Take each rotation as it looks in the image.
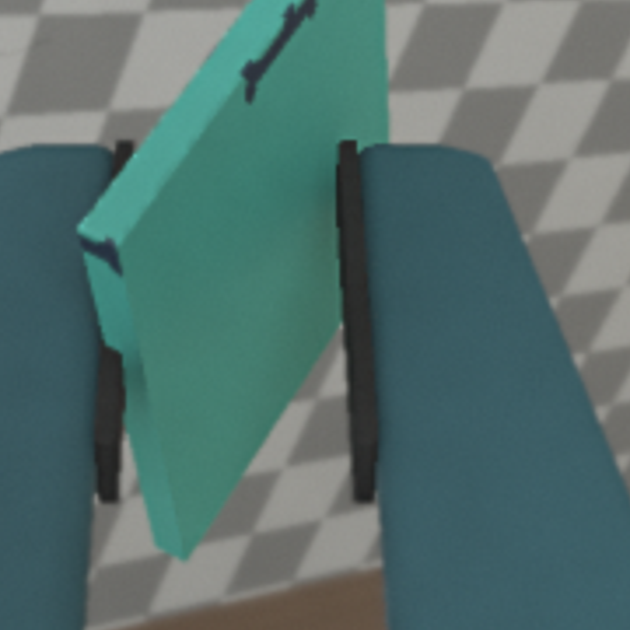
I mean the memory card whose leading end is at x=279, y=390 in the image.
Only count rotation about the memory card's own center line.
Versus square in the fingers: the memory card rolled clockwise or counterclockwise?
clockwise
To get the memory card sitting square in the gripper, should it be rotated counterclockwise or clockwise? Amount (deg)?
counterclockwise, 31.1°
